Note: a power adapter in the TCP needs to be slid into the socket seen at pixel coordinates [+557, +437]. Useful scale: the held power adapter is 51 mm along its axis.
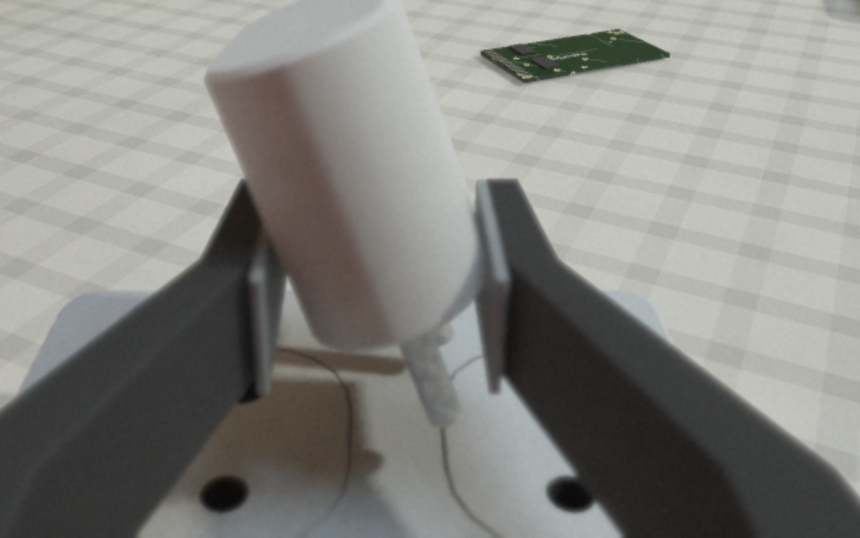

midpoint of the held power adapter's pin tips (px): (443, 376)
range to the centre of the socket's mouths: 13.2 cm
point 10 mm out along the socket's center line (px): (563, 376)
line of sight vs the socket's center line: 48°
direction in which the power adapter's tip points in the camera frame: [0.34, 0.90, 0.26]
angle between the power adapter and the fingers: 98°
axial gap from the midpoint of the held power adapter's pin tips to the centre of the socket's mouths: 6 mm
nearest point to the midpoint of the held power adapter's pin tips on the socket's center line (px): (561, 398)
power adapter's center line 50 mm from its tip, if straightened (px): (456, 13)
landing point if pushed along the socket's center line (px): (442, 414)

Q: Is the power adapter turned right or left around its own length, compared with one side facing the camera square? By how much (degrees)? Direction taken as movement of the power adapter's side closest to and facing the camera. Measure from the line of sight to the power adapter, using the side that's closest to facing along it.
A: left, 9°

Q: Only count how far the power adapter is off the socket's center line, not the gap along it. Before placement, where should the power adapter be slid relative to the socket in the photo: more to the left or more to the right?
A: It should be slid more to the right.

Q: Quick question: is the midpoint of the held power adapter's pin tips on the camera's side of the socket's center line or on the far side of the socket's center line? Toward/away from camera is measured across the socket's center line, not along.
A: far side

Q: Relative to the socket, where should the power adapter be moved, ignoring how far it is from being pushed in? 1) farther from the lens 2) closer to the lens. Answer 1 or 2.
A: 2

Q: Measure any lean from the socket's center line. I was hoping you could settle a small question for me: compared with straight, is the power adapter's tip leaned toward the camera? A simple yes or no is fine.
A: Yes

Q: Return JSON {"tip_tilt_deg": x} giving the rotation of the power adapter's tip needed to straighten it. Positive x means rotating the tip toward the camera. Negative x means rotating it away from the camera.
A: {"tip_tilt_deg": -5}
